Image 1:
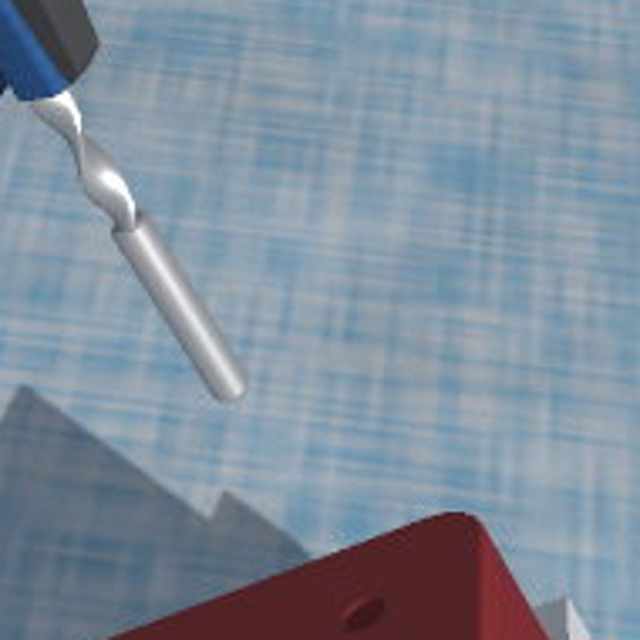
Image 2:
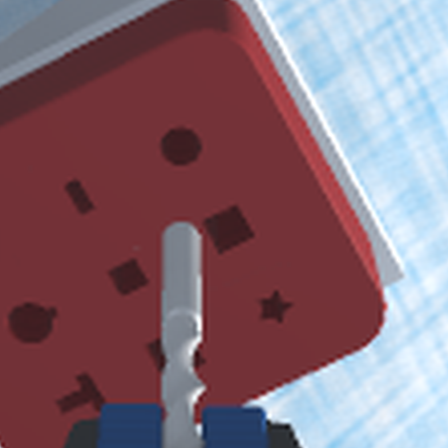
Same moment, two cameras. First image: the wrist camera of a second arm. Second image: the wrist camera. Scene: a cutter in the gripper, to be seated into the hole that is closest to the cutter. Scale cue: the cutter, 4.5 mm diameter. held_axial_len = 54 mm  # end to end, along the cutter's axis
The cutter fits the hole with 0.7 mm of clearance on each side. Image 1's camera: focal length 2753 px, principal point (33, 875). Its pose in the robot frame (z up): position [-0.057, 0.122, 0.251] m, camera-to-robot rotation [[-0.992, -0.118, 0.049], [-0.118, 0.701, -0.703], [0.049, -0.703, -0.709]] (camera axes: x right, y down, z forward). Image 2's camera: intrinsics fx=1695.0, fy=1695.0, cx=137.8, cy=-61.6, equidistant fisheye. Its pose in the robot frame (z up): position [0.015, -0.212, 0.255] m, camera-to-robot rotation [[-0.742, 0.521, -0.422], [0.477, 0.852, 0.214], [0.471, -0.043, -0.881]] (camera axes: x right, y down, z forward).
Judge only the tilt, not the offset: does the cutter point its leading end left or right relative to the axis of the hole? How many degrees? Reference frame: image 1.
0 degrees
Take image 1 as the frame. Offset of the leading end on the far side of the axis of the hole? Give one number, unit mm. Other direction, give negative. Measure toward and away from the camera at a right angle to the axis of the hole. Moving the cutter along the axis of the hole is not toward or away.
1
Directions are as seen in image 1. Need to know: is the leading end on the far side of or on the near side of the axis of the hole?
far side
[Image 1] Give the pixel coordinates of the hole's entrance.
(363, 614)
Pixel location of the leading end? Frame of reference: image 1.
(233, 391)
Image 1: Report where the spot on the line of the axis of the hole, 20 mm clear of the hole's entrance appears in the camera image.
(285, 490)
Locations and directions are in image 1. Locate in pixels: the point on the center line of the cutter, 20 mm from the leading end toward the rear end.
(146, 251)
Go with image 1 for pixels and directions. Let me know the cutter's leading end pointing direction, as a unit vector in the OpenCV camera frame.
[0.51, 0.65, 0.56]
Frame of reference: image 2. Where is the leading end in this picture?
(181, 237)
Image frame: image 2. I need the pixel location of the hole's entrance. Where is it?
(180, 146)
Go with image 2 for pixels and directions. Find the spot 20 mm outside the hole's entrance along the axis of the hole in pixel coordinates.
(181, 202)
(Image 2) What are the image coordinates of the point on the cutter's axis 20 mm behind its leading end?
(182, 310)
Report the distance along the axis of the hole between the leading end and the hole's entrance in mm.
34 mm
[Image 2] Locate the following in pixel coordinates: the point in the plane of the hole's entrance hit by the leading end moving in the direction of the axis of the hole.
(180, 137)
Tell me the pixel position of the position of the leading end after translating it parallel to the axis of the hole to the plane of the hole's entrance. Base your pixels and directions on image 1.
(367, 606)
